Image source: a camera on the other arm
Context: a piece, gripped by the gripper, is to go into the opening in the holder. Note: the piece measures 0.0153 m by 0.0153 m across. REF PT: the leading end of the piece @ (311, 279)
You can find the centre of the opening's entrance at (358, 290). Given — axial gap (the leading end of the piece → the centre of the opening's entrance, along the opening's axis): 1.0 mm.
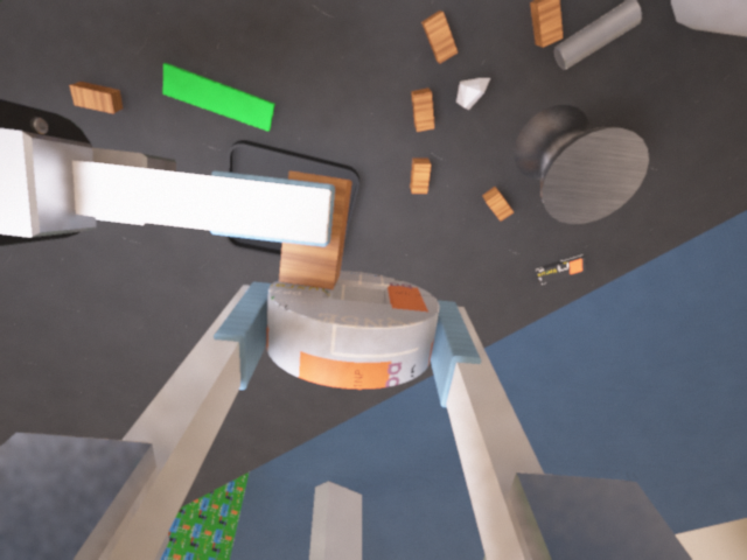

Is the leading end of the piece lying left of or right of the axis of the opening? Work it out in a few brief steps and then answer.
Tip at (311, 279), opening at (358, 290)
Gap along the axis ≈ 1.0 mm
Pushed straight in, it lands at (311, 282)
Its miss has a component of 48.3 px left
Scale that way ≈ 3.38 px/mm
Offset = 48.3 / 3.38 = 14.3 mm
Answer: left
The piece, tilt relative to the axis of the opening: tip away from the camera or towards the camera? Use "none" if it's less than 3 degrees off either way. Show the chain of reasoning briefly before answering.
If it were straight, the piece would be seen about 74° from end-on
It's seen about 75° from end-on
Its tail end leans 75 - 74 = 1° away from the camera, so its tip points towards the camera
Answer: none
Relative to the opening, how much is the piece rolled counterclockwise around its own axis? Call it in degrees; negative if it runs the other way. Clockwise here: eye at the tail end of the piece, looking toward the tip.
-3
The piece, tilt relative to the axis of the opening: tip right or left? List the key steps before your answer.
Tip at (311, 279)
30 mm back along its center line: (322, 176)
If it were straight, that would be at (318, 176)
The difference has a component of 4.3 px right
At about 3.62 px/mm, that's 4.3 / 3.62 = 1.2 mm
Its tail end leans asin(1.2 / 30) = 2° that way, so its tip points left
Answer: left
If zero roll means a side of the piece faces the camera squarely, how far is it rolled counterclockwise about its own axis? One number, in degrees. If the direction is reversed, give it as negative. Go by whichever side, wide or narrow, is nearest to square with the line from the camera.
-9
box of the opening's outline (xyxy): [328, 280, 388, 302]
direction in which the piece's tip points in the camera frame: [-0.15, 0.96, 0.24]
